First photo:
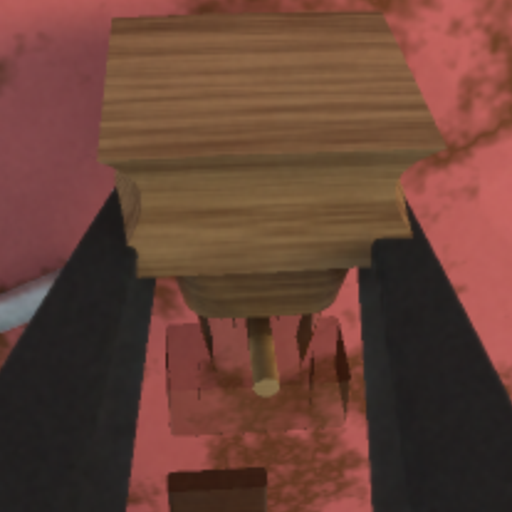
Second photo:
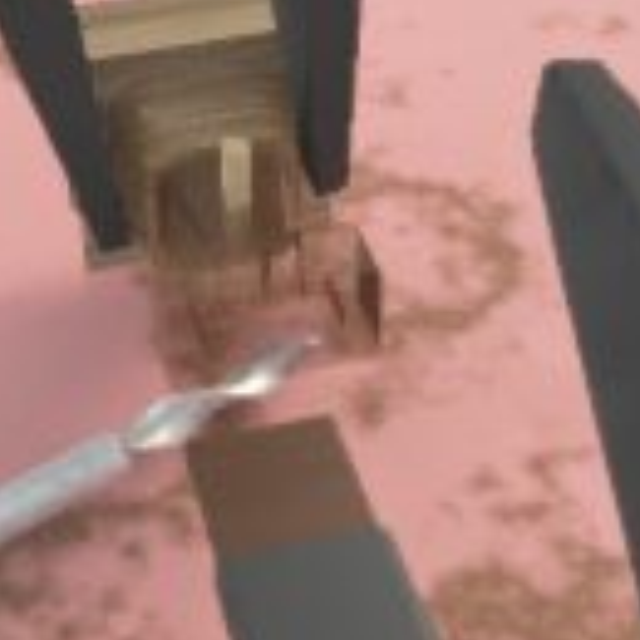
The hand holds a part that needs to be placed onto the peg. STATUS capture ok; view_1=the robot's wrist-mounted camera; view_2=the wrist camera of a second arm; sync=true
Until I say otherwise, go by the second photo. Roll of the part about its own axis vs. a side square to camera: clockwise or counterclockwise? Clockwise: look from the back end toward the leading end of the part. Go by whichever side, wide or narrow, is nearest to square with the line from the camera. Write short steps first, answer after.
Across its leading end, its midline runs from [166, 353] to [382, 314]
Square to the camera, that would run from [171, 374] to [379, 293]
So it's rolled about 15° counterclockwise
Final answer: counterclockwise
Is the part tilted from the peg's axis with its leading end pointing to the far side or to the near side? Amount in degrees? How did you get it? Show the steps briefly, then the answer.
Leading end at [275, 334]
50 mm back along its center line: [201, 148]
If it were straight, that would be at [200, 150]
The difference has a component of 2.1 px to the near side
At about 4.72 px/mm, that's 2.1 / 4.72 = 0.4 mm
Its back end leans asin(0.4 / 50) = 0° that way
Final answer: 0°
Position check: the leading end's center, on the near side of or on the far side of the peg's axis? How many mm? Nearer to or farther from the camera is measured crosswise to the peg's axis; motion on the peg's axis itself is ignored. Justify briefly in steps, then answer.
The second photo: leading end at [275, 334], peg at [260, 441]
The first photo: leading end at [255, 398], peg at [217, 479]
Let g be the gap along the axis, d the offset away from the second photo's camera, and s the offset to the right in the second photo
s ≈ 7.3 mm
In the second photo it looks 13.8 mm out along the axis: 0.72 g - 0.69 d + 0.02 s = 13.8
In the first photo it looks 15.0 mm out along the axis: 0.63 g + 0.76 d - 0.16 s = 15.0
Solving: g = 21.9 mm, d = 3.1 mm
Final answer: far side, 3.1 mm
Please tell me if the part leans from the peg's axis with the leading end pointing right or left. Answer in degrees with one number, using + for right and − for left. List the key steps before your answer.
Leading end at [275, 334]
50 mm back along its center line: [201, 148]
If it were straight, that would be at [200, 150]
The difference has a component of 1.5 px right
At about 5.78 px/mm, that's 1.5 / 5.78 = 0.3 mm
Its back end leans asin(0.3 / 50) = 0° that way
Final answer: 0
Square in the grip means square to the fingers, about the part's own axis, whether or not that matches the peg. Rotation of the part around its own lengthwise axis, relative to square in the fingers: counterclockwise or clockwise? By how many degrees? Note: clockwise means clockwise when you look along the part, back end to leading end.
counterclockwise, 6°
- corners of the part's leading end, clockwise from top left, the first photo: [168, 370], [333, 362], [347, 427], [170, 437]
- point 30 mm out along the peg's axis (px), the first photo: [213, 375]
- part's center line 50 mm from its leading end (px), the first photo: [258, 176]
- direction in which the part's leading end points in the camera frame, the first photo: [-0.01, 0.80, 0.60]
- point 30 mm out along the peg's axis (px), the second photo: [210, 302]
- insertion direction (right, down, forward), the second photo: [0.18, 0.53, -0.83]
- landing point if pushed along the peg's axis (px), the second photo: [317, 437]
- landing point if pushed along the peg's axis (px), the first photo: [254, 472]
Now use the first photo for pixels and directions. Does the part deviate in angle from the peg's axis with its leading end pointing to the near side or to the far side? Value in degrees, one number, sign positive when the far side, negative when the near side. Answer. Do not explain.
1
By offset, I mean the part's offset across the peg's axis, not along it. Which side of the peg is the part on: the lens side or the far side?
the far side
